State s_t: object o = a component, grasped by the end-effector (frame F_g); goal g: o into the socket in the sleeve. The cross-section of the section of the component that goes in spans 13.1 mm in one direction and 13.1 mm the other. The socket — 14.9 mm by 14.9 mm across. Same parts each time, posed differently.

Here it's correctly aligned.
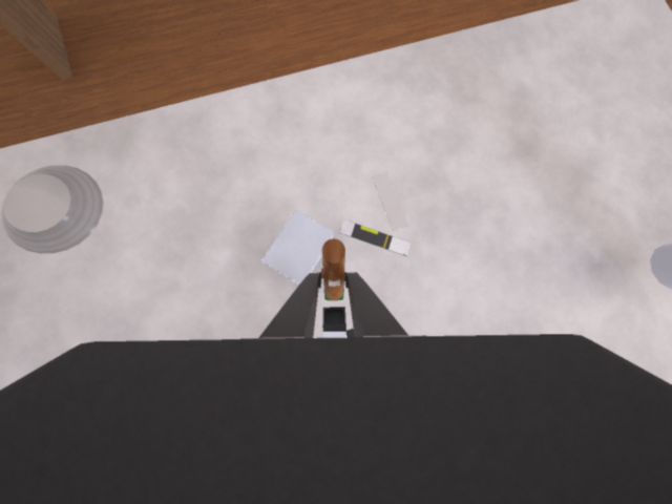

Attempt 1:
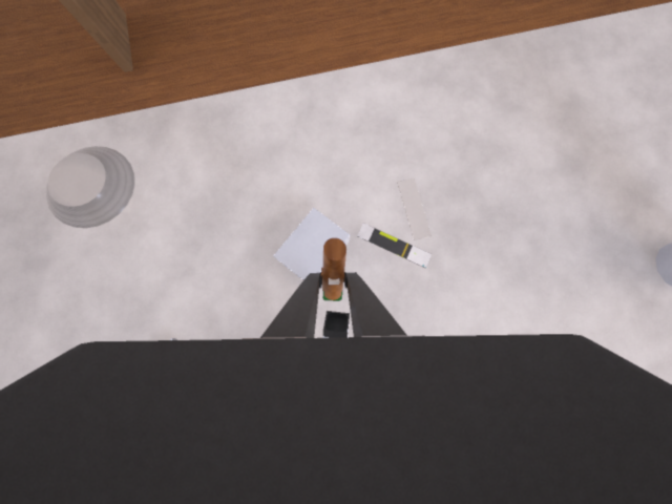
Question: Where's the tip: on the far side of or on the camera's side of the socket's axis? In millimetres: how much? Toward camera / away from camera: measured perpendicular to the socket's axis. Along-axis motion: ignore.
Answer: far side, 7.5 mm

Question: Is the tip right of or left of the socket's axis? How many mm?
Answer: left, 3.3 mm
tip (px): (332,293)
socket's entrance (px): (336,322)
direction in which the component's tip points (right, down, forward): [-0.05, 0.76, 0.65]
